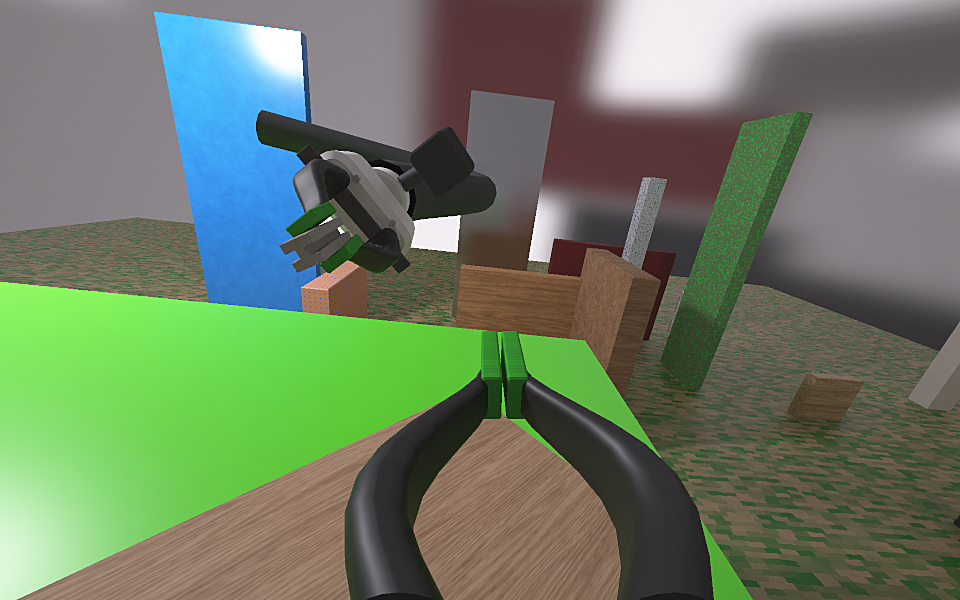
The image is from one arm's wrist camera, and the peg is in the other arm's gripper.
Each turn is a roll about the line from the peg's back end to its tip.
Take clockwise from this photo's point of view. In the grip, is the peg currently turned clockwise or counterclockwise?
clockwise

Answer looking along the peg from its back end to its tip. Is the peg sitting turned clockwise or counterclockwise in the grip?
counterclockwise
